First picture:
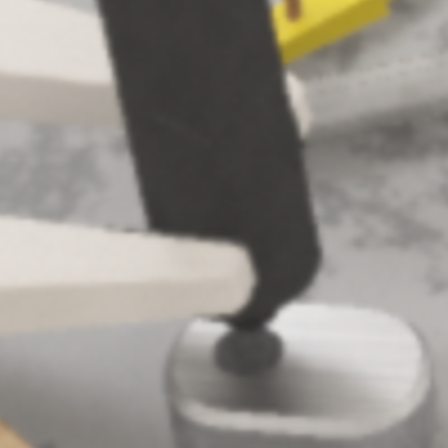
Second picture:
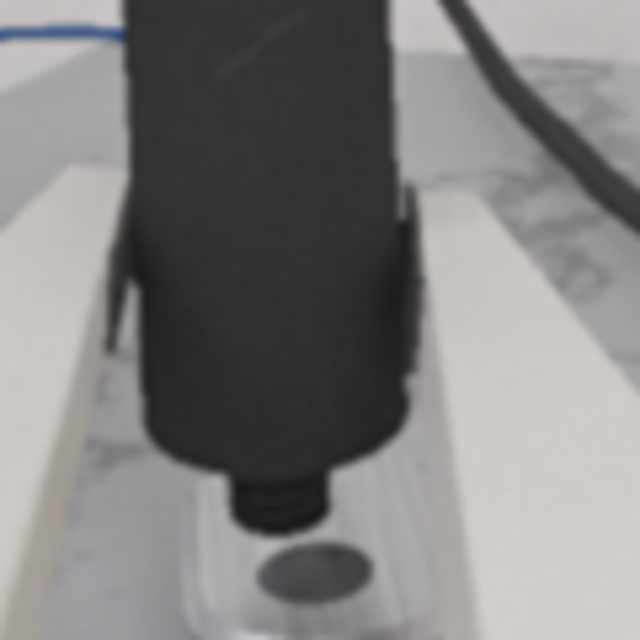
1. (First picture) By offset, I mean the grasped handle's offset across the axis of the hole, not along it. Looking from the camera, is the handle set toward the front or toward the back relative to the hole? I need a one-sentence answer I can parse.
It is set toward the back.
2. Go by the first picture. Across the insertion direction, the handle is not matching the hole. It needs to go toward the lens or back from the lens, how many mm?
Toward the lens, 2.5 mm.
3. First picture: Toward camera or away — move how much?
2.5 mm toward the camera.
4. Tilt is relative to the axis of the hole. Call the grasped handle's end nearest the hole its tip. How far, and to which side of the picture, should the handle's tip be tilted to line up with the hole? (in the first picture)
3° to the left
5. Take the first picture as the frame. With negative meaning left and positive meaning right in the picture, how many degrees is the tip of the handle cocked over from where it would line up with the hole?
3°
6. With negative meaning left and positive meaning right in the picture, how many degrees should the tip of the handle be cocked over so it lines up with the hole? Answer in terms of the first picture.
-3°
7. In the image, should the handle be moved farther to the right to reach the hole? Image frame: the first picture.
No
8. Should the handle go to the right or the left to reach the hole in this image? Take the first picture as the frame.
The left
